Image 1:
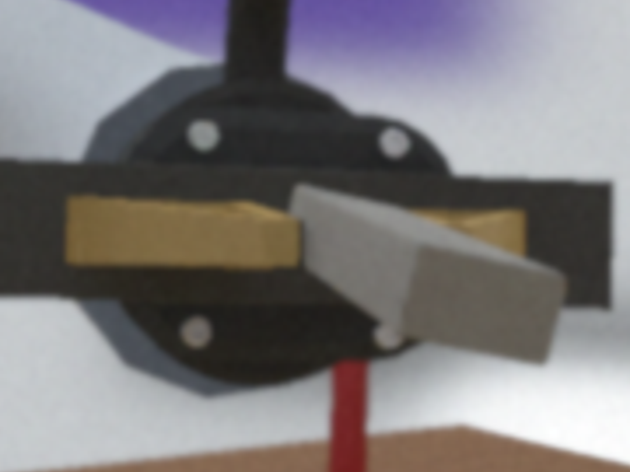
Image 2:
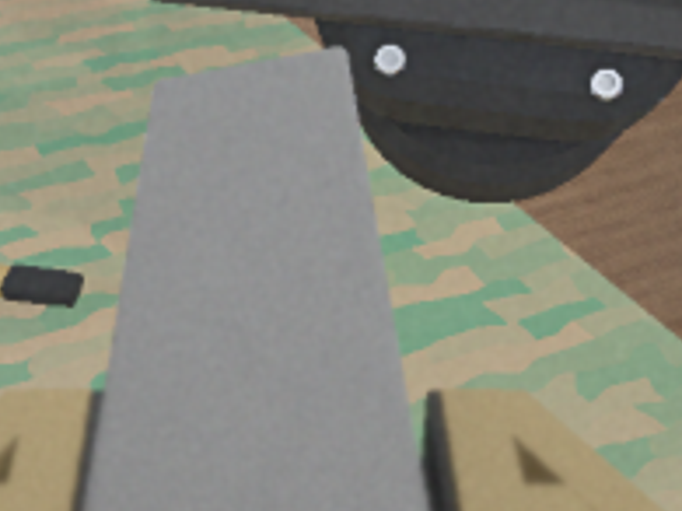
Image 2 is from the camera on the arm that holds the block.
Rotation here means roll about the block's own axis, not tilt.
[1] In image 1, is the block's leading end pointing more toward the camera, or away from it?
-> toward

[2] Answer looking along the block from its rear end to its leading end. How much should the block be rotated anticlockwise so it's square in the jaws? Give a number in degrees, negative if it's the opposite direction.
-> -11.0

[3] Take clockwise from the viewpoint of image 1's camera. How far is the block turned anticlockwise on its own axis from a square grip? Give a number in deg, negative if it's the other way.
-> -11.0
